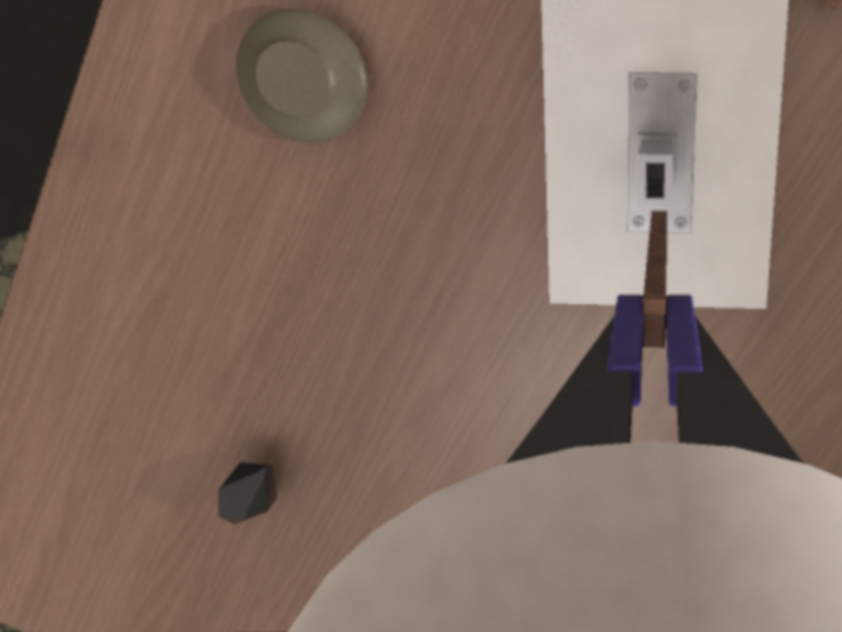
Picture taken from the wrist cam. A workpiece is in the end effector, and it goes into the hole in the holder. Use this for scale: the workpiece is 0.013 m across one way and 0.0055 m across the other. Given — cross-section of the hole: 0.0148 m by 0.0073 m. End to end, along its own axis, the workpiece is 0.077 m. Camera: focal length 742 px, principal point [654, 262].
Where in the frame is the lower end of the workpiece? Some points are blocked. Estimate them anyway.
[659, 228]

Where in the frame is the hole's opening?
[655, 180]

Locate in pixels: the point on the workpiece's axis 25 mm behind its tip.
[658, 252]

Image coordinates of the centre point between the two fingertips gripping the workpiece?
[654, 310]

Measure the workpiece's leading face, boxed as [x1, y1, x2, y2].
[652, 210, 666, 244]

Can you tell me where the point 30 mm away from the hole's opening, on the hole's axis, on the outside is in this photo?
[653, 197]

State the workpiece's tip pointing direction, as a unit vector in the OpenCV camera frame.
[0.02, -0.35, 0.94]

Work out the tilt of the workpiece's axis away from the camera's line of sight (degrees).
17.8

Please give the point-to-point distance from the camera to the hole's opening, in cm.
31.2 cm

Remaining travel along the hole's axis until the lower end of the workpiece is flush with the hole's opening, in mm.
Hard to tell from nearly end-on: roughly 44 to 76 mm. A side view would help.

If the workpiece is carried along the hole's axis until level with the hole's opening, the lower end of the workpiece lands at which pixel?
[661, 188]

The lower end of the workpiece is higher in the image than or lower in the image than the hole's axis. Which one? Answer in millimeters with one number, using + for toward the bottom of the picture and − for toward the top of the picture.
3.1

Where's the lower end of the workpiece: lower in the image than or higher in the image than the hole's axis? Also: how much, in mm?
3.1 mm lower

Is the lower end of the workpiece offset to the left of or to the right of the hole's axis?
right

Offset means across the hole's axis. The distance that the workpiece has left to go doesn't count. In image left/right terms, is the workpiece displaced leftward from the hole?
No

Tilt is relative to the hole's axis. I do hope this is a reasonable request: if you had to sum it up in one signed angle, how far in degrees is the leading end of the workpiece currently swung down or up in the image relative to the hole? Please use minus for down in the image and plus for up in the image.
+2.0°

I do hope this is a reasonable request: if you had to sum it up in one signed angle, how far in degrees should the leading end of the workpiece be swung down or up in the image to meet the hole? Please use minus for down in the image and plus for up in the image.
-2.0°
